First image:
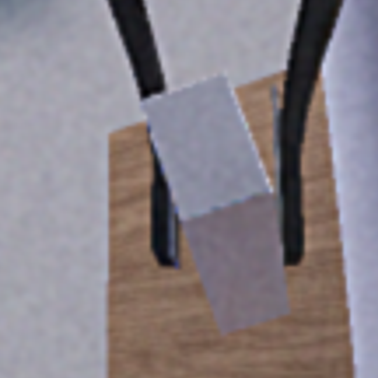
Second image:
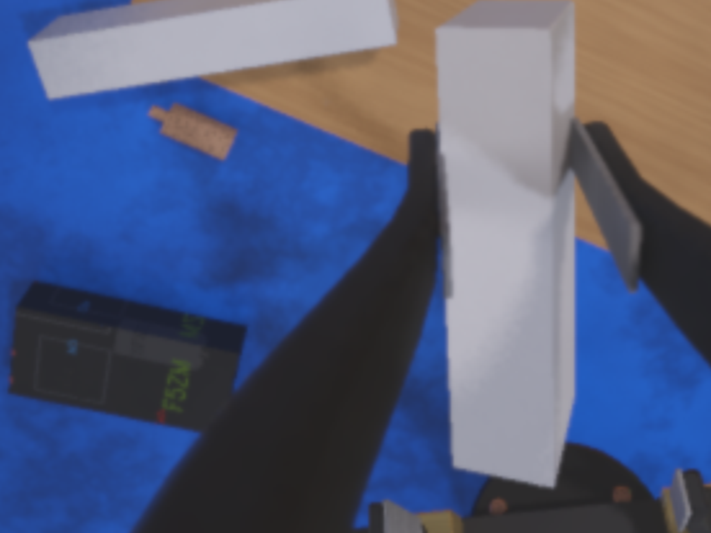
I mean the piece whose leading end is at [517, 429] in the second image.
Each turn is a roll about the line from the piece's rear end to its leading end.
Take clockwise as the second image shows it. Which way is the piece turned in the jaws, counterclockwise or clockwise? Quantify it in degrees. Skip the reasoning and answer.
clockwise, 18 degrees
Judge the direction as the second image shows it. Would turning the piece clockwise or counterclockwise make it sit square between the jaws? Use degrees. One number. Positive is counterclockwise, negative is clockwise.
18
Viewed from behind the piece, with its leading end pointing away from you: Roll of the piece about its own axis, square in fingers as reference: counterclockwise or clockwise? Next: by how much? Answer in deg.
clockwise, 18 degrees
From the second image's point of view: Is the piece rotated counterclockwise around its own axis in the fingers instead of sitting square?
no
